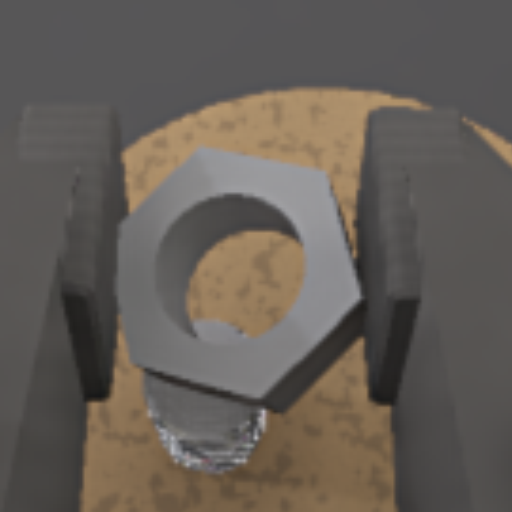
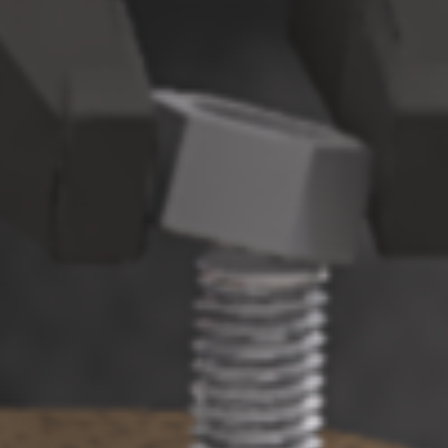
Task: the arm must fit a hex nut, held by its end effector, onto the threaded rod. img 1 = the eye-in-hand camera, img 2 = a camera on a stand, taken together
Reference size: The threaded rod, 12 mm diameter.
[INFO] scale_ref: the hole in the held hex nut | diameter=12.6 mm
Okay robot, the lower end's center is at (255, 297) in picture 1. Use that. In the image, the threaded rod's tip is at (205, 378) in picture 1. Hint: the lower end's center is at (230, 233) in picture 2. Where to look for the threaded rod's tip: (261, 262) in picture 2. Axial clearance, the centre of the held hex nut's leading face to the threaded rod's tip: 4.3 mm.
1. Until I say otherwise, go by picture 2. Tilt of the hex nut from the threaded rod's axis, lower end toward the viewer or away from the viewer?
Toward

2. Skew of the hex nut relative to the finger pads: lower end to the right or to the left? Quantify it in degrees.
Left, 13°

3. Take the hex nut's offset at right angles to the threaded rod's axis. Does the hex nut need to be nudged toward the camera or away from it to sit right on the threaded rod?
Away from it

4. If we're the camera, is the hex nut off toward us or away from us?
toward us

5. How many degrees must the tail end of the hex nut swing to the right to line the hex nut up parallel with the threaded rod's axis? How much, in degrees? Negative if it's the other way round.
-12

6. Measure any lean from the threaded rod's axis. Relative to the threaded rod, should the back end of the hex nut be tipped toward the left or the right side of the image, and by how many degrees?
Toward the left side, 12 degrees
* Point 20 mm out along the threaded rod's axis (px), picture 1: (197, 318)
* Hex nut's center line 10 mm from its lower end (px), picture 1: (228, 267)
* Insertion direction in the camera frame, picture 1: [0.00, 0.46, 0.89]
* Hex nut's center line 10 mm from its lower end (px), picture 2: (258, 122)
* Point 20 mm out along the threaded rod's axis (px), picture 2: (270, 41)
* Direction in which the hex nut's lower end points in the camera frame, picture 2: [-0.25, 0.97, 0.00]
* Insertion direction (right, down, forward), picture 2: [-0.05, 0.99, 0.12]
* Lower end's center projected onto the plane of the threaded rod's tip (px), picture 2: (228, 280)
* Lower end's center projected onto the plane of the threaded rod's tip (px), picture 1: (254, 310)

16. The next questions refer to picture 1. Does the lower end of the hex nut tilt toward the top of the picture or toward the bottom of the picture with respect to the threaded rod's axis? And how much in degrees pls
Up, 3°

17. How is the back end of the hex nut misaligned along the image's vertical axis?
Tilted down
